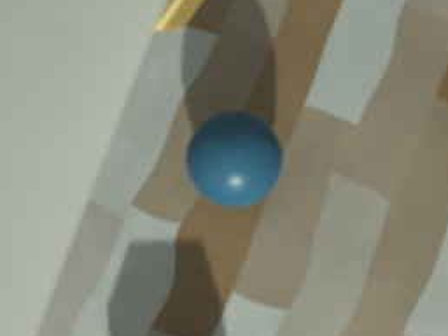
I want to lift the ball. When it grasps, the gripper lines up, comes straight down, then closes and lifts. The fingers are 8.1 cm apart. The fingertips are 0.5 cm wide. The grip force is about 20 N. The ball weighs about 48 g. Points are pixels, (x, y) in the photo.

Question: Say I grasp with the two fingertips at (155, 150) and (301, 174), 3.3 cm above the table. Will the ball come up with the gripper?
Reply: Yes.
